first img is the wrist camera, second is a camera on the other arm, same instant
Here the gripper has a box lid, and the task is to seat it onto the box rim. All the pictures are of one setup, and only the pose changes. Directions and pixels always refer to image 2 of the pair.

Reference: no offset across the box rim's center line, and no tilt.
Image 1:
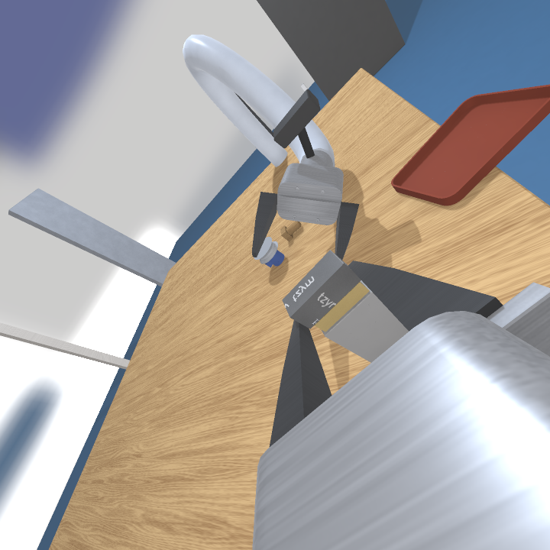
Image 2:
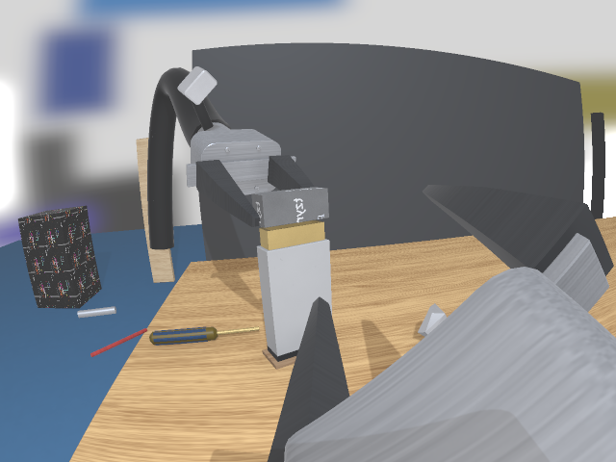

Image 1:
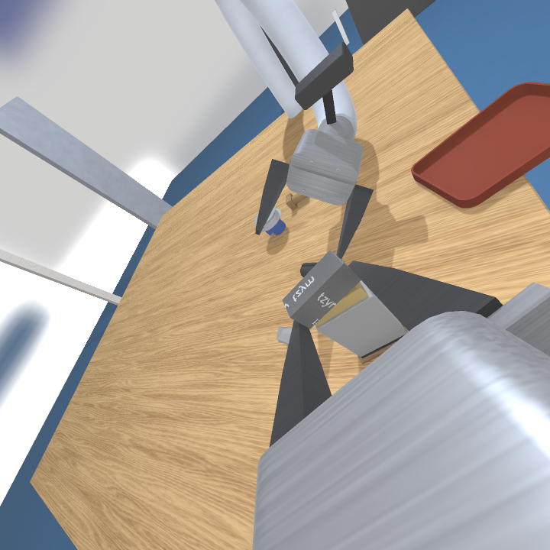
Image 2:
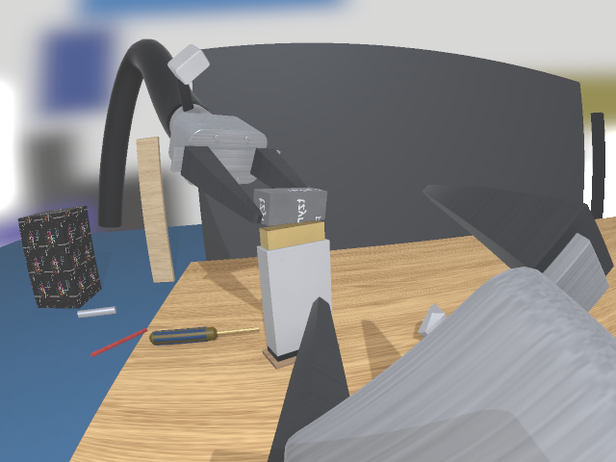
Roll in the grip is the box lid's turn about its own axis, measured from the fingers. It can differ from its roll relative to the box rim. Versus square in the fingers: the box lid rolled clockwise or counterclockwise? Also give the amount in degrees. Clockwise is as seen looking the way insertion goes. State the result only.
0.0 deg
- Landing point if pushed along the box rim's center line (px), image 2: x=290, y=224

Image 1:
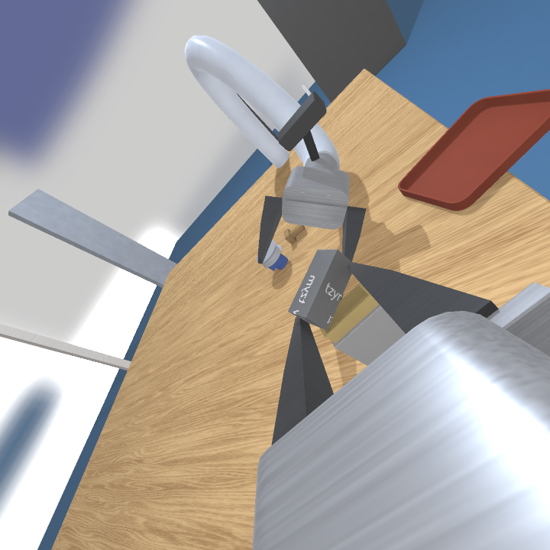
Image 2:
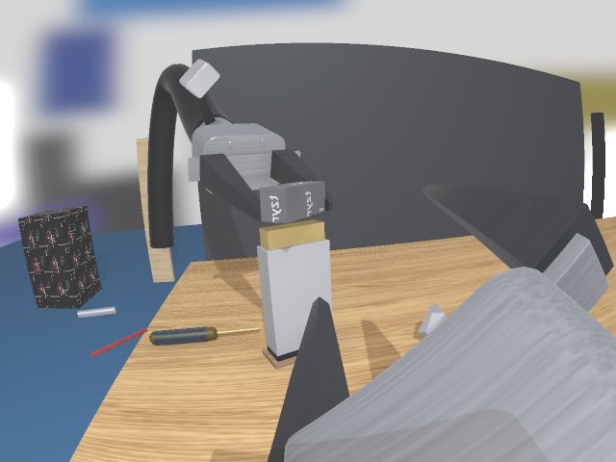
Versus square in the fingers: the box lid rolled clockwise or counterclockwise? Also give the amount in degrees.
29.8 deg counterclockwise
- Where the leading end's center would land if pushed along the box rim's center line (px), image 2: x=296, y=227

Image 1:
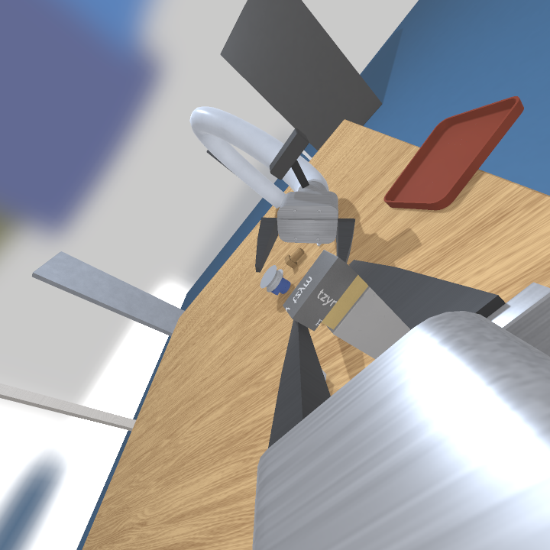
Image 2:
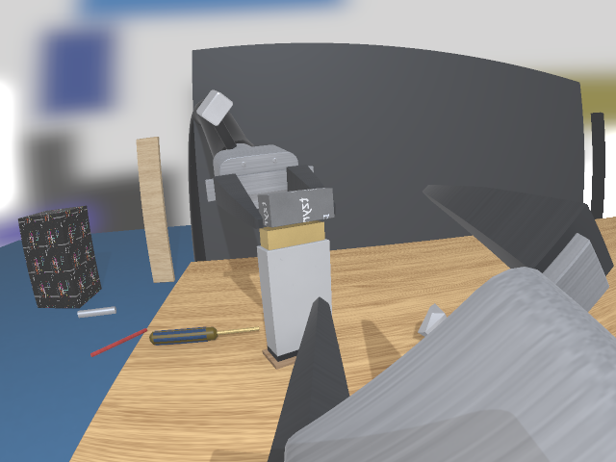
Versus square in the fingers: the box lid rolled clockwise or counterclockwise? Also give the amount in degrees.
9.8 deg counterclockwise
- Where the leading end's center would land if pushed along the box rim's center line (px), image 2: x=298, y=224

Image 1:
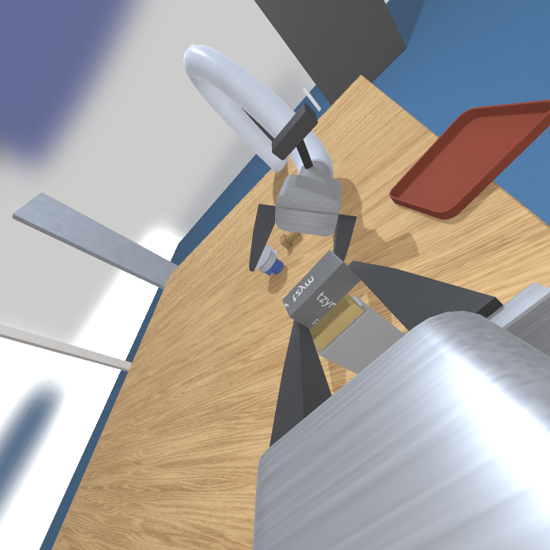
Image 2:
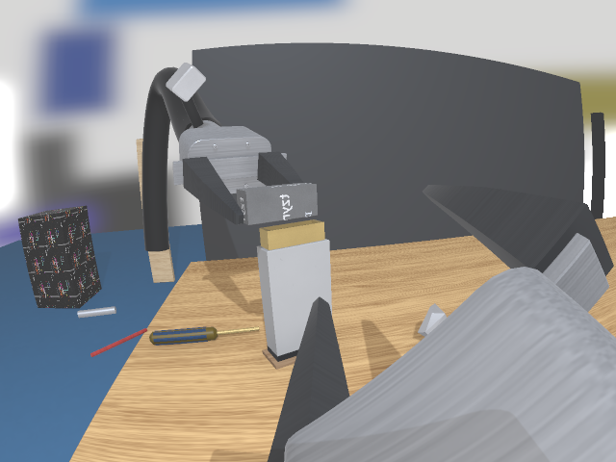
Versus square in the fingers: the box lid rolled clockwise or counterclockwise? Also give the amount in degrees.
0.0 deg
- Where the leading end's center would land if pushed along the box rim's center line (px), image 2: x=279, y=228
